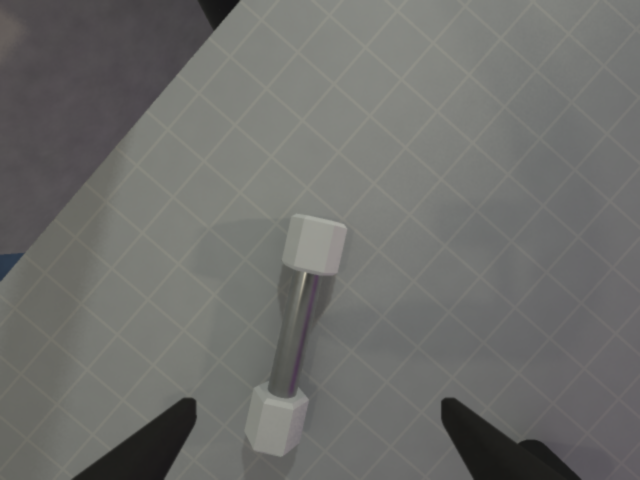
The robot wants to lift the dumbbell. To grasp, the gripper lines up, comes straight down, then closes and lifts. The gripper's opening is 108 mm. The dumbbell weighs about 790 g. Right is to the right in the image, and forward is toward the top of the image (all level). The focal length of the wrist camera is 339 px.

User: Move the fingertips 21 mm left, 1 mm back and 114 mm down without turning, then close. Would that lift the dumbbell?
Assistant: No

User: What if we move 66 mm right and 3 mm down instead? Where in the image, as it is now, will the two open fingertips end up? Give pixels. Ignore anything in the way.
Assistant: [345, 406] and [584, 406]
